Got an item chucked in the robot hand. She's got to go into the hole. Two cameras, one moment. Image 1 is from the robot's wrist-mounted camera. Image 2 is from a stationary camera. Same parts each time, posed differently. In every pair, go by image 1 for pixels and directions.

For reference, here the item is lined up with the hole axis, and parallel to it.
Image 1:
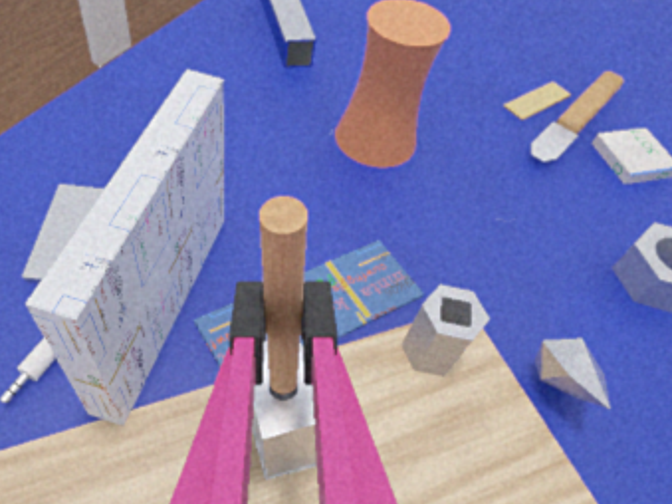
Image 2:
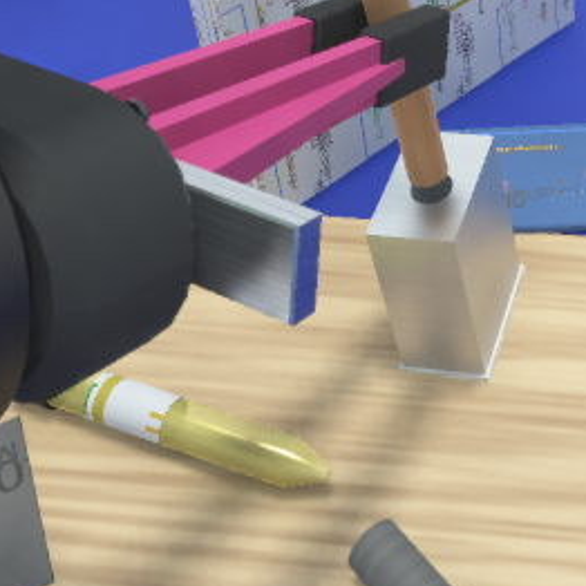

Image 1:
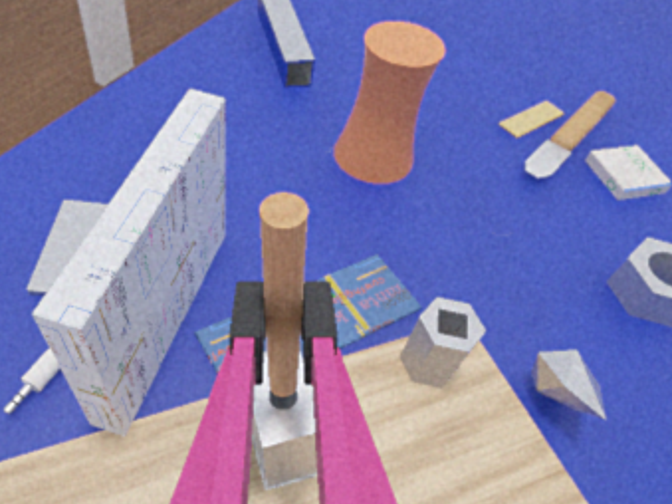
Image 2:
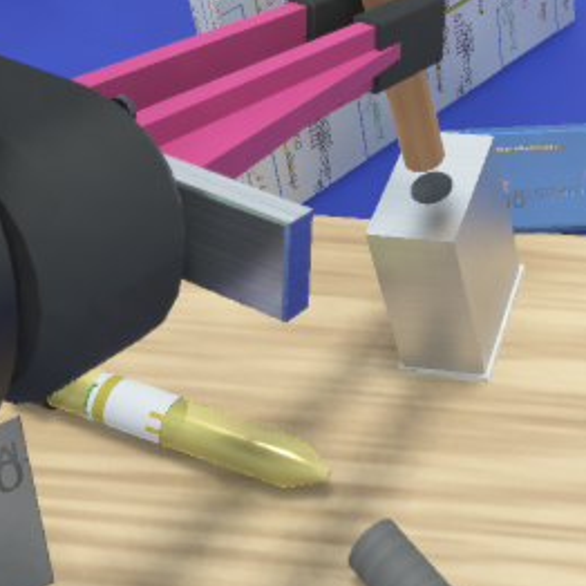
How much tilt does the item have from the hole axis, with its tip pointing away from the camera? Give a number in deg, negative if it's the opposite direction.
0
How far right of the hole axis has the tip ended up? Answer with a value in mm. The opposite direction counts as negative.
0.0
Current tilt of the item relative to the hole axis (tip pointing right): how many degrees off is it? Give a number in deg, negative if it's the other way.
0
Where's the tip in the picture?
(283, 383)
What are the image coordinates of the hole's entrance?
(283, 395)
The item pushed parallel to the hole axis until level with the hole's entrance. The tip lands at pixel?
(283, 395)
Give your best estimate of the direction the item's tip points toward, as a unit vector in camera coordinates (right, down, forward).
[0.00, 0.54, 0.84]
